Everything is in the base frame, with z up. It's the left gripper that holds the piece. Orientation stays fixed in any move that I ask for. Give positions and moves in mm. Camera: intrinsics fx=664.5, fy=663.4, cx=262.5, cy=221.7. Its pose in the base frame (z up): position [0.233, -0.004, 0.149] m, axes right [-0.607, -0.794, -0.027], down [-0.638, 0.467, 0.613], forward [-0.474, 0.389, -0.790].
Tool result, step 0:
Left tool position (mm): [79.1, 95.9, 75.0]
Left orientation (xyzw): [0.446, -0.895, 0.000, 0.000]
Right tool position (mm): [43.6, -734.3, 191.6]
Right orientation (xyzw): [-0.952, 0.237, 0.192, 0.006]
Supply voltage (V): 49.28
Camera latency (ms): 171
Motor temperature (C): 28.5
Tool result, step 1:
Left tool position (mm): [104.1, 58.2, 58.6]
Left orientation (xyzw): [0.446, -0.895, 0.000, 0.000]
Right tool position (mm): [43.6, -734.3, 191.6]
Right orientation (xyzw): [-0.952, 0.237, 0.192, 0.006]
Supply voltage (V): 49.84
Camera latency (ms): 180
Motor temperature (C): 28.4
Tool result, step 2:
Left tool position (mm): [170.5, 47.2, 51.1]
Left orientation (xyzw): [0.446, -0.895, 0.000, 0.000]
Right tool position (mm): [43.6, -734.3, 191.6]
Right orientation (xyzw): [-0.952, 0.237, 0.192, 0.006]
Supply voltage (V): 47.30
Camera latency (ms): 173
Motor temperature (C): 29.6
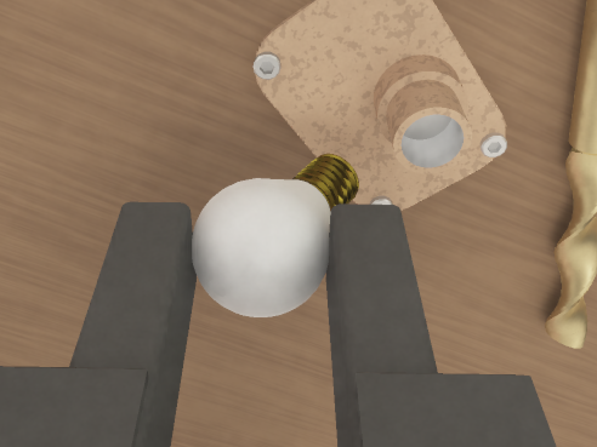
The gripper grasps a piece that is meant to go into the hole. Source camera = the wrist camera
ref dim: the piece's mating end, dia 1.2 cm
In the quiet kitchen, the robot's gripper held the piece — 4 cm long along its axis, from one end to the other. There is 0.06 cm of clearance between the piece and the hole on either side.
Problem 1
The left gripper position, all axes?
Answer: [170.5, 47.2, 51.1]
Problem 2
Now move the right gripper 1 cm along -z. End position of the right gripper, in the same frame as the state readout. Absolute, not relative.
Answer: [43.6, -734.3, 181.6]
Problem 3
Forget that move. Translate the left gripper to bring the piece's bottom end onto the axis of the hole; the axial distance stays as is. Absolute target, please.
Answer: [162.3, 27.6, 51.1]
